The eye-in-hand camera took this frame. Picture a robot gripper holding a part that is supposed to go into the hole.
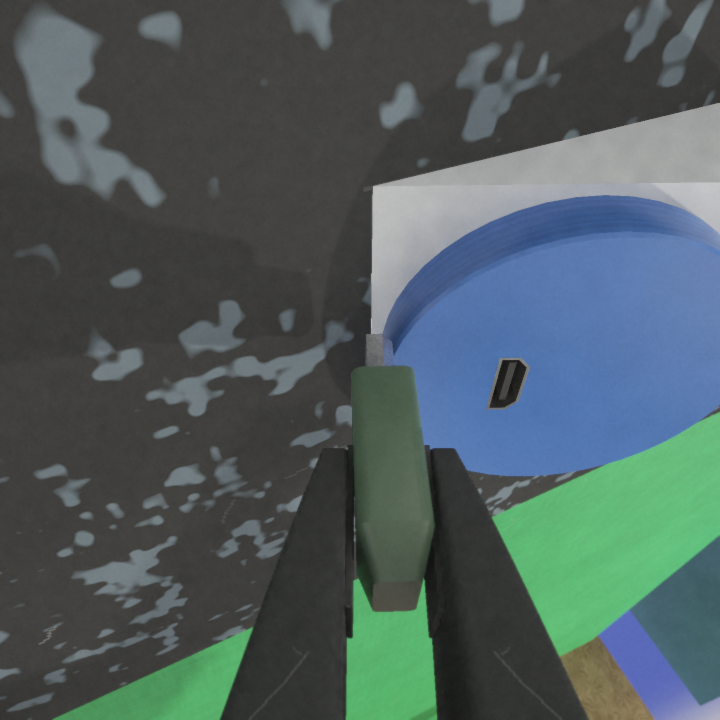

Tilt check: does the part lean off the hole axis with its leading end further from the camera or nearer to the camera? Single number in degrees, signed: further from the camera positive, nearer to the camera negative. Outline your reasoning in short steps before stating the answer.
Leading end at (378,360)
30 mm back along its center line: (390,519)
If it were straight, that would be at (385,518)
The difference has a component of 2.1 px further from the camera
At about 3.35 px/mm, that's 2.1 / 3.35 = 0.6 mm
Its tail end leans asin(0.6 / 30) = 1° that way, so its leading end points nearer to the camera
Final answer: -1

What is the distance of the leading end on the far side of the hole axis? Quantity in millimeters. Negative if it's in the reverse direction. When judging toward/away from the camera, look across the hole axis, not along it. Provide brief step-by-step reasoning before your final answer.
Leading end at (378,360), hole at (508,384)
Gap along the axis ≈ 1.4 mm
Pushed straight in, it lands at (377,354)
Its miss has a component of 48.9 px nearer to the camera
Scale that way ≈ 3.48 px/mm
Offset = 48.9 / 3.48 = 14.1 mm
Final answer: -14.1

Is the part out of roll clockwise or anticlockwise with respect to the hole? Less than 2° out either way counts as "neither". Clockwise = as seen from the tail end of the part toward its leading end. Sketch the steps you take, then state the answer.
Across its leading end, its midline runs from (365,360) to (390,359)
Matched to the hole, that would run from (365,360) to (390,359)
So it's rolled about 0°
Final answer: neither

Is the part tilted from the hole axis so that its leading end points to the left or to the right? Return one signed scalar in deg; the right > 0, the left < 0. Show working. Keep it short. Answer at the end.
Leading end at (378,360)
30 mm back along its center line: (390,519)
If it were straight, that would be at (385,518)
The difference has a component of 4.5 px to the right
At about 7.02 px/mm, that's 4.5 / 7.02 = 0.6 mm
Its tail end leans asin(0.6 / 30) = 1° that way, so its leading end points to the left
Final answer: -1
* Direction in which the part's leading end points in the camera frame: [-0.04, -0.75, 0.66]
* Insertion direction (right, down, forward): [-0.01, -0.74, 0.67]
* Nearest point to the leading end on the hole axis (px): (509,390)
